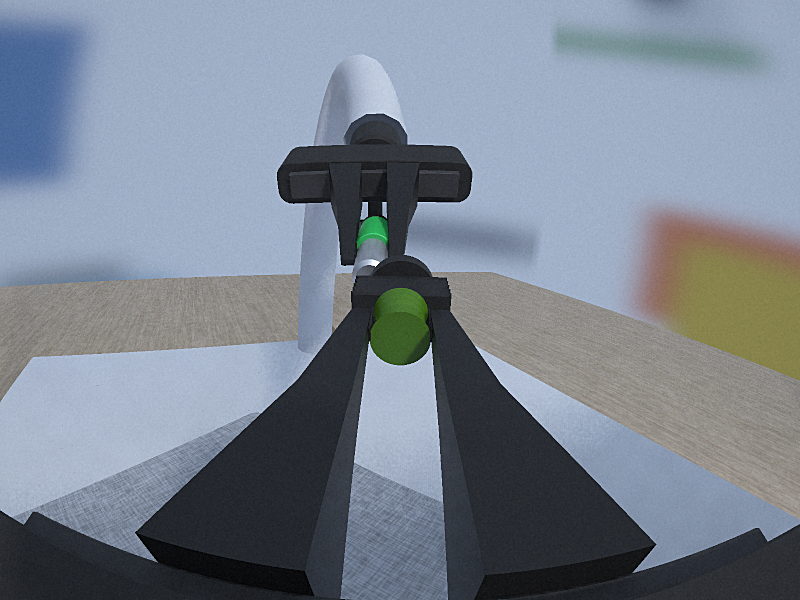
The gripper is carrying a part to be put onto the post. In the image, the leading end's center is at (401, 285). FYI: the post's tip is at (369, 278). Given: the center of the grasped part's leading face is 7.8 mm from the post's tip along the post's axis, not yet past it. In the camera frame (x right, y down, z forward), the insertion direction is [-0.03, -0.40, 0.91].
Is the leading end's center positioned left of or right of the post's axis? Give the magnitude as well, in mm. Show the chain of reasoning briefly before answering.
Leading end at (401, 285), post at (369, 278)
Gap along the axis ≈ 7.8 mm
Pushed straight on, it lands at (400, 279)
Its miss has a component of 31.4 px right
Scale that way ≈ 2.24 px/mm
Offset = 31.4 / 2.24 = 14.0 mm
=> 14.0 mm right
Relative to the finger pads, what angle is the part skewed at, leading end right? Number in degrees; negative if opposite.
0
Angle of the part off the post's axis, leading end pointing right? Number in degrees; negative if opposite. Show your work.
Leading end at (401, 285)
30 mm back along its center line: (400, 316)
If it were straight, that would be at (404, 316)
The difference has a component of 3.2 px left
At about 2.78 px/mm, that's 3.2 / 2.78 = 1.2 mm
Its rear end leans asin(1.2 / 30) = 2° that way, so its leading end points right
=> 2
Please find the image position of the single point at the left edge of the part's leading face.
(369, 284)
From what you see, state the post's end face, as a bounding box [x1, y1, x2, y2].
[355, 265, 383, 290]
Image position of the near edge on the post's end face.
(369, 265)
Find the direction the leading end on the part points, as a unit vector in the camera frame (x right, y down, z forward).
[0.01, -0.40, 0.92]
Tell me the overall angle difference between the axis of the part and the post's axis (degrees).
2
